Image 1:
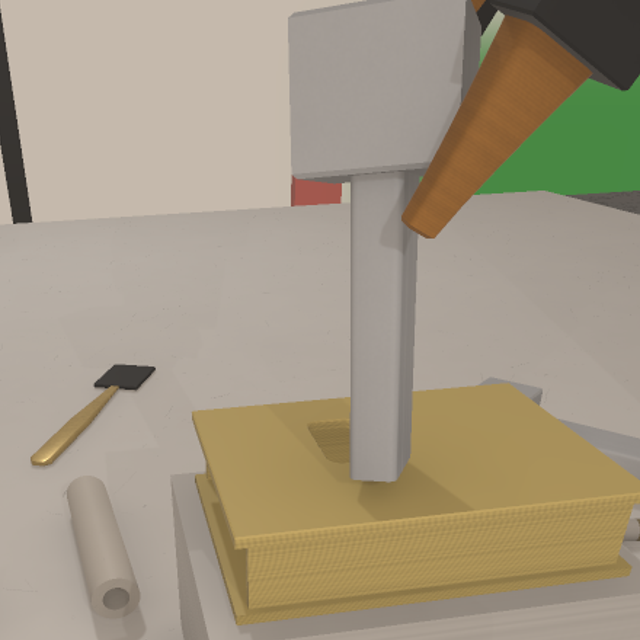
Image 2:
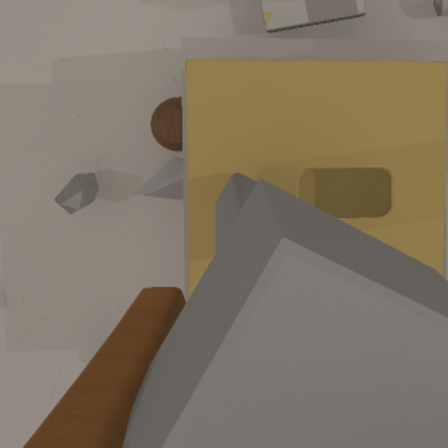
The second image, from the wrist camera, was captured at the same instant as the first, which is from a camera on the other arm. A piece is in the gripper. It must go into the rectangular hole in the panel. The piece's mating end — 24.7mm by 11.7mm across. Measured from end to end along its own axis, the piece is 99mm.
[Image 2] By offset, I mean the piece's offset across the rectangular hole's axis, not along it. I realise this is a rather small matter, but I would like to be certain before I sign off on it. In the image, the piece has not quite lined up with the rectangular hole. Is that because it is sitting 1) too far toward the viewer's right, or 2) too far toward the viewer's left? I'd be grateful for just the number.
2
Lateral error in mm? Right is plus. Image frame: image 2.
-24.6 mm
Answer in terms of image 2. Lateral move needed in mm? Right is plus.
24.6 mm
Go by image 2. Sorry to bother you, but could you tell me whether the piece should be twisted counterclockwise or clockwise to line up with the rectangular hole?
Counterclockwise
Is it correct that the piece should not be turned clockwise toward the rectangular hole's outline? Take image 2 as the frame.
Yes
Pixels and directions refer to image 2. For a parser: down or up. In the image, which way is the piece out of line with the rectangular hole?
down
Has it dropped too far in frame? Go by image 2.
Yes
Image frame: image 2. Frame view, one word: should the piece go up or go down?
up
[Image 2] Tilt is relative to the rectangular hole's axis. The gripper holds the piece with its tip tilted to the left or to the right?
The tip is tilted to the left.
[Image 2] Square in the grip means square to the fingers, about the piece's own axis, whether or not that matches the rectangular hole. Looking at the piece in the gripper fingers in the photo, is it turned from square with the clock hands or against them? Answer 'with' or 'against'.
with
